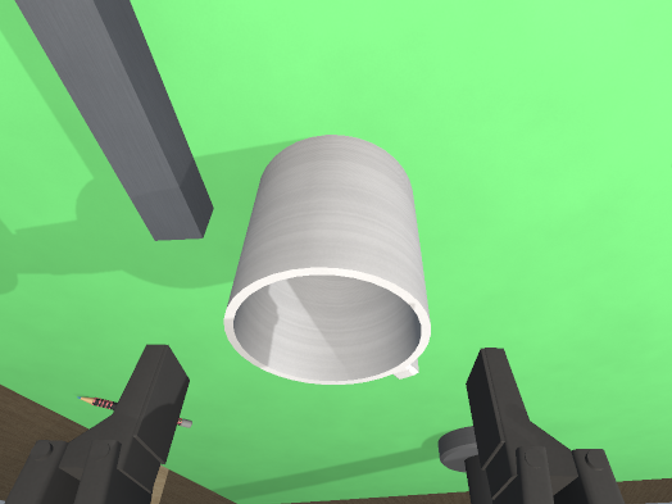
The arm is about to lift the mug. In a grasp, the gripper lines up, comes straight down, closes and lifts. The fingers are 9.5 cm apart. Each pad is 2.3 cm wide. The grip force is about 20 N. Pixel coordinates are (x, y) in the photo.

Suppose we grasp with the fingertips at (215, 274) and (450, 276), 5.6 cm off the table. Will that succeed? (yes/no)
yes
